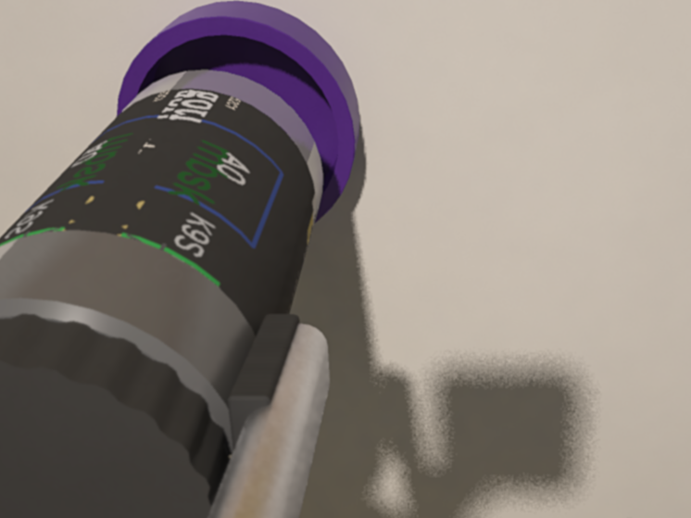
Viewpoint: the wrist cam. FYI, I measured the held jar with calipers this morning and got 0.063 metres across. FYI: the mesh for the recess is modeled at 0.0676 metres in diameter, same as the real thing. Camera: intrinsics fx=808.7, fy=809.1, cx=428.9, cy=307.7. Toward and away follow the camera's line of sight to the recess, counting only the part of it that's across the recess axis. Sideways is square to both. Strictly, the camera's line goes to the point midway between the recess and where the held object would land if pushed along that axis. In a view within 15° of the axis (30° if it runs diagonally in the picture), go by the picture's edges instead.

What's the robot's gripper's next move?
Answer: It's lined up and straight, so guide it straight in.
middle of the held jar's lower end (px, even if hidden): (220, 170)
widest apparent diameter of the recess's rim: 213 px
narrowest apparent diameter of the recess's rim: 185 px
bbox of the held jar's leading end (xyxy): [123, 75, 316, 254]
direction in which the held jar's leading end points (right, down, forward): [0.01, -0.54, 0.84]
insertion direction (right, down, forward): [0.00, -0.54, 0.84]
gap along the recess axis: 25 mm
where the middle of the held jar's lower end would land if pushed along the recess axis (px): (237, 141)
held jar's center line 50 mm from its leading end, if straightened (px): (178, 248)
